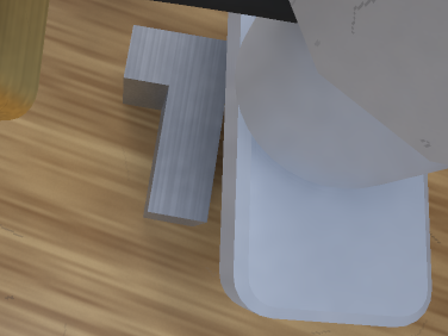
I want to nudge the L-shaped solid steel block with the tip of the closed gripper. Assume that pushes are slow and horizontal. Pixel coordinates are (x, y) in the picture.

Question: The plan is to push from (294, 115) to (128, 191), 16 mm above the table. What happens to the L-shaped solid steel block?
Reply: It slides, and turns clockwise by about 30° (seen from above).

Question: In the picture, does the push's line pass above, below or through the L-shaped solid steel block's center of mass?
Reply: Below it
